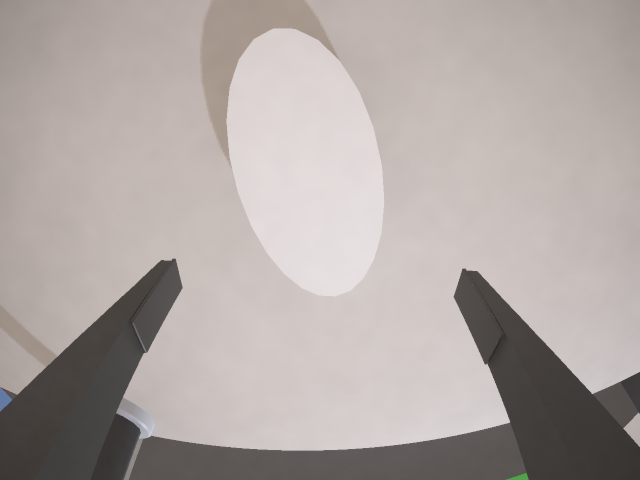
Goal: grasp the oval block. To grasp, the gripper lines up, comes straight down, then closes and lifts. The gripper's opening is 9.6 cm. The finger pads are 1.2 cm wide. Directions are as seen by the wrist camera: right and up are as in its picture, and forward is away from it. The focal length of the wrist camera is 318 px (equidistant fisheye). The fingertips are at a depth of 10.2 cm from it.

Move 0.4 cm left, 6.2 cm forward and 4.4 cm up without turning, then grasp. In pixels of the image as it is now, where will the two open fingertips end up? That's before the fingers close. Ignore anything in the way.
(223, 178) and (402, 184)

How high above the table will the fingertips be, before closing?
2.3 cm

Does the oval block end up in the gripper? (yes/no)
yes

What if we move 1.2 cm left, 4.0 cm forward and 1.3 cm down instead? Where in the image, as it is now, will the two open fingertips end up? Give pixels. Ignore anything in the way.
(194, 291) and (397, 300)

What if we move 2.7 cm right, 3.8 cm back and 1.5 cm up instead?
(216, 221) and (593, 237)
